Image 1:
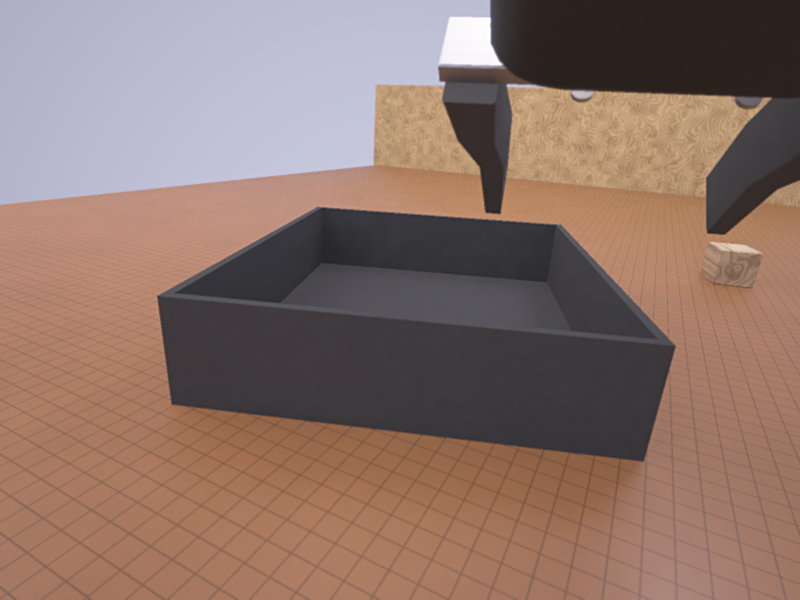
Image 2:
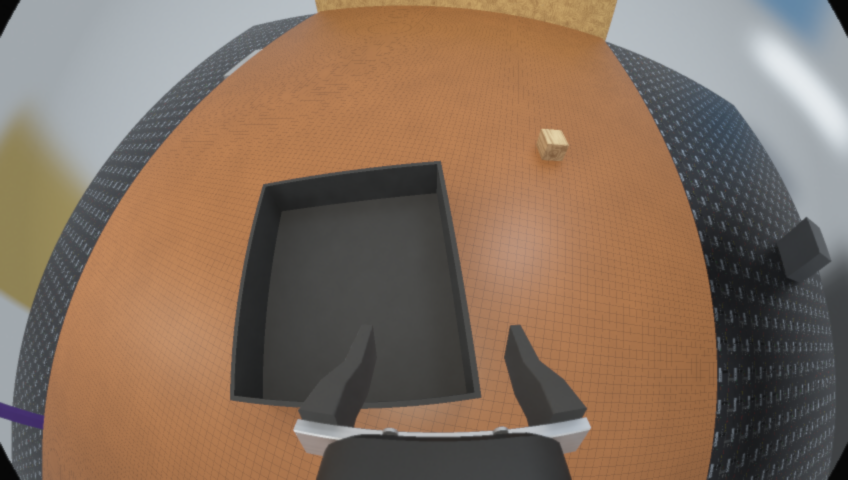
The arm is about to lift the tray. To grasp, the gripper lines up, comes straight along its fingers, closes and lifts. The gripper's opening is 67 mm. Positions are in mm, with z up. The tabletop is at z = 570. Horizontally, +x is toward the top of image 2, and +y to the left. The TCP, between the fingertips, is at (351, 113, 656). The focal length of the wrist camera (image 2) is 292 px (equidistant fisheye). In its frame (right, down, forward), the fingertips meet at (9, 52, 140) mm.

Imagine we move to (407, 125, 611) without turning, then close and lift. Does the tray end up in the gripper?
Yes

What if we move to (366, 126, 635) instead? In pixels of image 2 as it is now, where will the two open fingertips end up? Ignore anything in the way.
(361, 324) and (474, 326)

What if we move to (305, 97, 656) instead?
(406, 434) and (543, 427)
